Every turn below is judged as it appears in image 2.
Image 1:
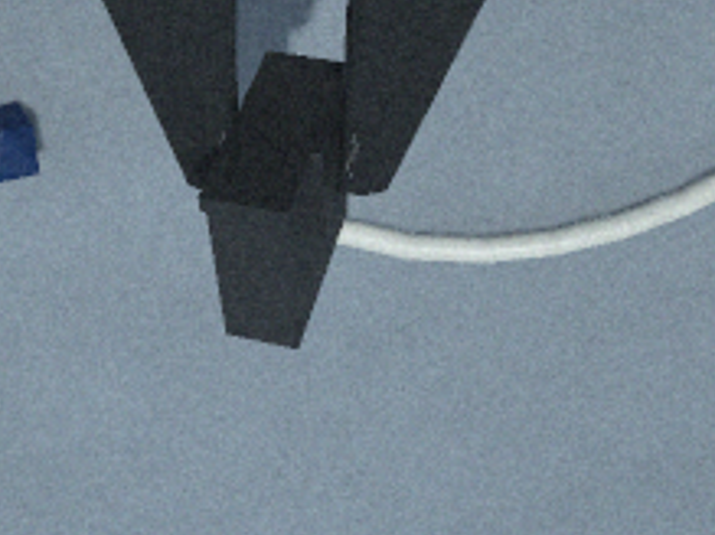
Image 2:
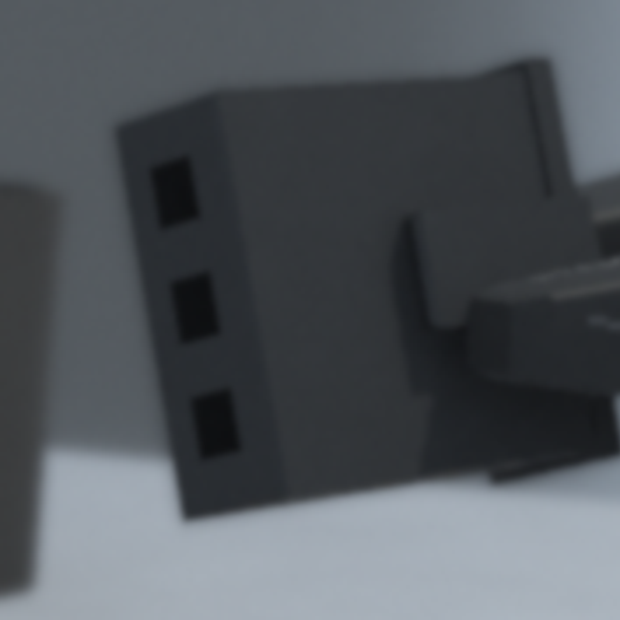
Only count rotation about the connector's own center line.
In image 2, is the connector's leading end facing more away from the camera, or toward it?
toward
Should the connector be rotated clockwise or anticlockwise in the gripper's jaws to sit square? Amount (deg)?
16° clockwise
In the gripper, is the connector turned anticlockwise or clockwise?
anticlockwise
